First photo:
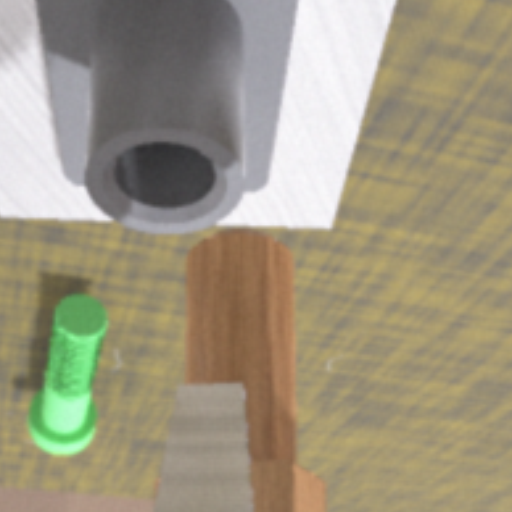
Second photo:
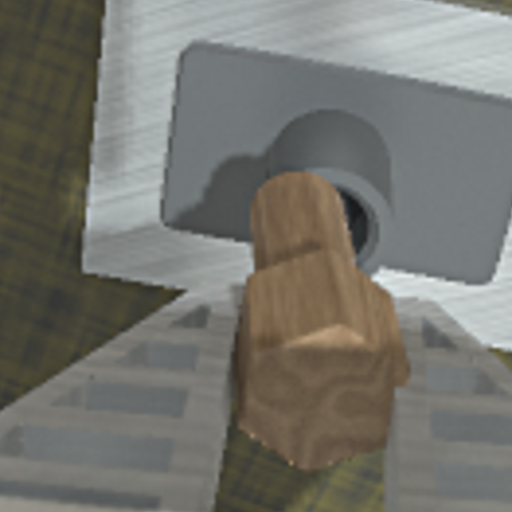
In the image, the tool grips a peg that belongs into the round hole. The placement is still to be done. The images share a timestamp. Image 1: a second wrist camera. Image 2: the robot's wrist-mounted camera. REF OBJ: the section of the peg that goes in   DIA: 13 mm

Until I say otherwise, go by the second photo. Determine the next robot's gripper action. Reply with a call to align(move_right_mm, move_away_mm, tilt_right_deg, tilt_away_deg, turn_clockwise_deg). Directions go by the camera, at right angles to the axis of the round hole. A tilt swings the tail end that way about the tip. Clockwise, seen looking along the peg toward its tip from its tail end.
align(4.6, 9.8, -7, 0, 0)
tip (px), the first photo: (239, 248)
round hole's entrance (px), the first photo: (164, 185)
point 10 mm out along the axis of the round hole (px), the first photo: (163, 249)
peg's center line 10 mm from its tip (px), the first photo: (240, 325)
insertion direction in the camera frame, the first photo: [0.00, -0.94, 0.34]
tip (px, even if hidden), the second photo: (296, 208)
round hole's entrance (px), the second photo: (325, 231)
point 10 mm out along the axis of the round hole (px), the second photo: (323, 262)
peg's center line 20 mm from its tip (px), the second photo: (306, 280)
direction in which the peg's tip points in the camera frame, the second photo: [0.06, -0.56, 0.83]
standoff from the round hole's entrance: 13 mm
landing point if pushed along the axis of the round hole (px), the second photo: (300, 170)
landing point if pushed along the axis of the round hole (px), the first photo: (238, 159)
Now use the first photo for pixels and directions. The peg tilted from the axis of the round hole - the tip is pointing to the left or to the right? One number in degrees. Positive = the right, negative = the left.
0
